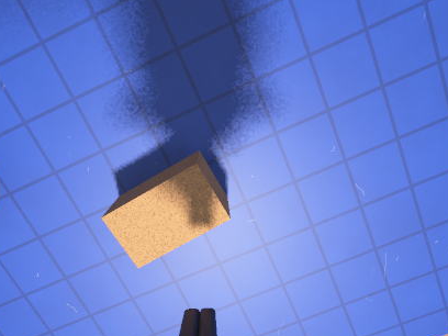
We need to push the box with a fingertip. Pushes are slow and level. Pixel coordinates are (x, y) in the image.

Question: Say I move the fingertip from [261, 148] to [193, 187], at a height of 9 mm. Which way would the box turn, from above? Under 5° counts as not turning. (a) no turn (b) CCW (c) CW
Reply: a
